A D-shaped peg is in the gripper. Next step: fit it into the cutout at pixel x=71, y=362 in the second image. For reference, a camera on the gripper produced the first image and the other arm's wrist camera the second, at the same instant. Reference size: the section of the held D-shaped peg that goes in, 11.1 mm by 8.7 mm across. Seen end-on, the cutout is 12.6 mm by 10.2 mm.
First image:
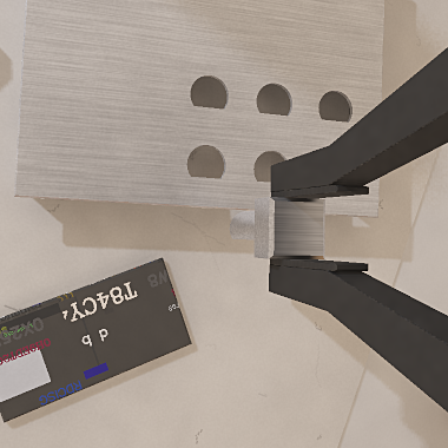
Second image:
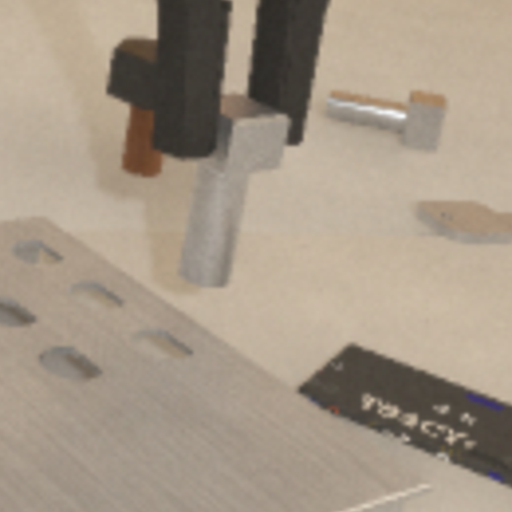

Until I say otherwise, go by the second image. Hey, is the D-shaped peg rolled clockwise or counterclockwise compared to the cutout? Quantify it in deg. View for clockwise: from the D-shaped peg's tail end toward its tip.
Counterclockwise, 1.4 deg
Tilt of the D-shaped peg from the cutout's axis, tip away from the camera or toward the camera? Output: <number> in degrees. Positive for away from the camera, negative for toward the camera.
0.0
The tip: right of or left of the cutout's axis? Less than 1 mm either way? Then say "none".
Right
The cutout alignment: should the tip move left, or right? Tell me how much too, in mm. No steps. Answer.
Left, 22.7 mm
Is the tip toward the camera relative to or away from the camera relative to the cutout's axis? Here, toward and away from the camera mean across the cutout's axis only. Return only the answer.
Away
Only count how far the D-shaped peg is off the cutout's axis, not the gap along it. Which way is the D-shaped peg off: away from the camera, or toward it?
away
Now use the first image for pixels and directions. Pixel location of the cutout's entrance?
[209, 95]
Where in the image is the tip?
[246, 229]
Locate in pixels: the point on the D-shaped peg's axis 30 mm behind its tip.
[286, 228]
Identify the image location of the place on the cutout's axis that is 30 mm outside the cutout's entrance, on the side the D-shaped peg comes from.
[242, 73]
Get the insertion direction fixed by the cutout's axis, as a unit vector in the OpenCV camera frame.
[-0.30, 0.04, 0.95]
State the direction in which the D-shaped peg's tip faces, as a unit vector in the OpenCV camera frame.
[-0.30, 0.04, 0.95]
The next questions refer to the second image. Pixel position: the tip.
[204, 275]
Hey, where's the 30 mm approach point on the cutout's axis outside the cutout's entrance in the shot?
[94, 216]
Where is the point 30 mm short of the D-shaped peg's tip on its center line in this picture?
[229, 141]
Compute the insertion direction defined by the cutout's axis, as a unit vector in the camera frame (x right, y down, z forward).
[-0.12, 0.93, 0.34]
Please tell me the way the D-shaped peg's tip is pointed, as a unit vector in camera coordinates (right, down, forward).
[-0.12, 0.93, 0.34]
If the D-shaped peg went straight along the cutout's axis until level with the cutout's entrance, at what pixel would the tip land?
[199, 302]
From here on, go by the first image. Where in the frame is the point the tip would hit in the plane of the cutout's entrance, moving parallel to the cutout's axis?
[239, 229]
